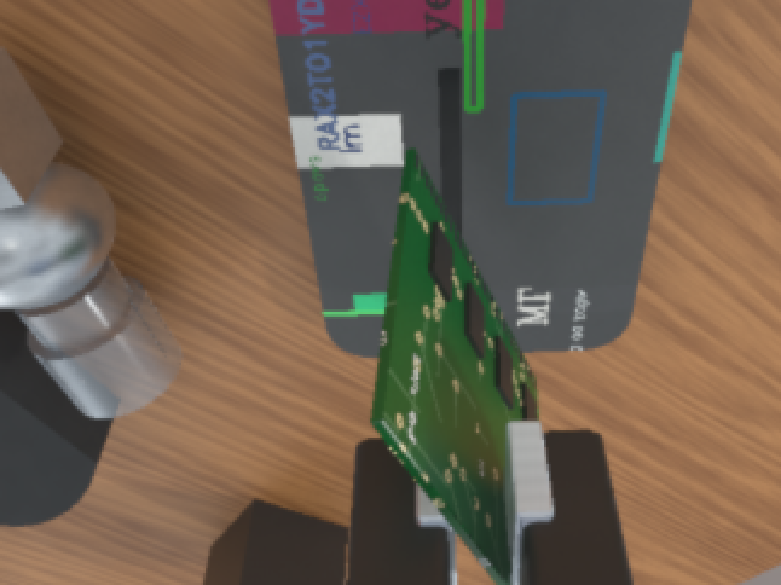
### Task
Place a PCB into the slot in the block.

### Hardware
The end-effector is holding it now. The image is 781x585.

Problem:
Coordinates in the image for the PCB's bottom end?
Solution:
(479, 278)
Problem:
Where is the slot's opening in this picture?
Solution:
(452, 218)
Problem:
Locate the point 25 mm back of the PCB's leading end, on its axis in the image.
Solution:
(478, 384)
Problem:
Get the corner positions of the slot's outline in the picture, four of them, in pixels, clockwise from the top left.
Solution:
(437, 68), (460, 67), (463, 332), (445, 333)
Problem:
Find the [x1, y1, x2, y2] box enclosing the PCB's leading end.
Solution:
[408, 151, 535, 377]
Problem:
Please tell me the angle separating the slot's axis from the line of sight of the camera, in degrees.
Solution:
38
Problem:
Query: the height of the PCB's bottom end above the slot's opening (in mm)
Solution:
12.6
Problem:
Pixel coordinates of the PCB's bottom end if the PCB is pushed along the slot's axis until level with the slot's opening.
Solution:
(475, 235)
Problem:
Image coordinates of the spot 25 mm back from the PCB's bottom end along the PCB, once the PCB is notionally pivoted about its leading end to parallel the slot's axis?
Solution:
(488, 383)
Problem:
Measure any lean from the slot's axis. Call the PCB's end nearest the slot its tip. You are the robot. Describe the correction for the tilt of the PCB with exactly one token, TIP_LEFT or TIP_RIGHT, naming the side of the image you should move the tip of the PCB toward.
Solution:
TIP_LEFT
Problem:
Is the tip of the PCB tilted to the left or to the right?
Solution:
The tip is tilted to the right.
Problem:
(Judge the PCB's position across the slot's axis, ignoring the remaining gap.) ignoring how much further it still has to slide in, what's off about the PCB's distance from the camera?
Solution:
it's too far
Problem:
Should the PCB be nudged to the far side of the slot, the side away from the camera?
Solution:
No
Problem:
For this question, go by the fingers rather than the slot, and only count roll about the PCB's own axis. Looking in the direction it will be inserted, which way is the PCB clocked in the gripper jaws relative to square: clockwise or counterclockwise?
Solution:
Counterclockwise
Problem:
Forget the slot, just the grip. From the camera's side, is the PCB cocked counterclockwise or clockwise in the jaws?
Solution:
counterclockwise
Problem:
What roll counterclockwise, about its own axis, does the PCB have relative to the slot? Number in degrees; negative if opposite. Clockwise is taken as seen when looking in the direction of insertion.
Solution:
22
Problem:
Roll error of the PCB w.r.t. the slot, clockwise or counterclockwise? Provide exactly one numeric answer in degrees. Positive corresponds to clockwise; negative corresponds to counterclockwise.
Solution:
-22
